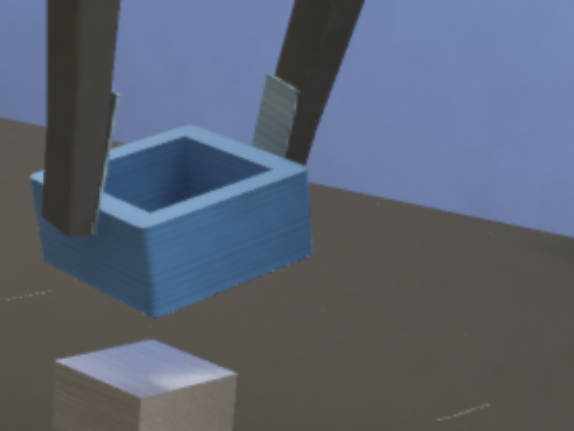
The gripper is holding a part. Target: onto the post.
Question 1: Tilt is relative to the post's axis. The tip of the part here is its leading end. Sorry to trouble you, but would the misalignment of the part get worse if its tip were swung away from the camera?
Yes
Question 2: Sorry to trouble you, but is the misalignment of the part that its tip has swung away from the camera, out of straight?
Yes
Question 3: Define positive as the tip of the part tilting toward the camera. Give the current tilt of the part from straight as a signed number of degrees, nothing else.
-9.2
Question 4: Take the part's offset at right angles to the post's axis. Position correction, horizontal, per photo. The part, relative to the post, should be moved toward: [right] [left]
Left
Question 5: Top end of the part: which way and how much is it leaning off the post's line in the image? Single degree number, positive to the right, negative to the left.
-9.7°
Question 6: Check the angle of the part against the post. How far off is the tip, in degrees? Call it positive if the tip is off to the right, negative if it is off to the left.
+9.7°
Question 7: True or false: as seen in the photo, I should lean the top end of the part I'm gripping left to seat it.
False
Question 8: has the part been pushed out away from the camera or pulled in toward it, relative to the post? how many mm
pushed out away from the camera, 16.0 mm
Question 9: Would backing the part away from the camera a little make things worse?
Yes
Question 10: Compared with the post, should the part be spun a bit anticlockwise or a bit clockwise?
anticlockwise
